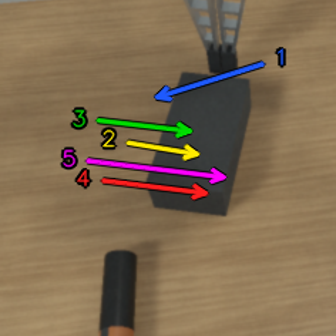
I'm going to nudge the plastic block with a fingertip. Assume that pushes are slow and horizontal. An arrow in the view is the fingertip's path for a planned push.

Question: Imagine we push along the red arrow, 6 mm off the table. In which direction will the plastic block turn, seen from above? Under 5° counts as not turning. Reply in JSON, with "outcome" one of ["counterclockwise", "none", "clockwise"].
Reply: {"outcome": "counterclockwise"}
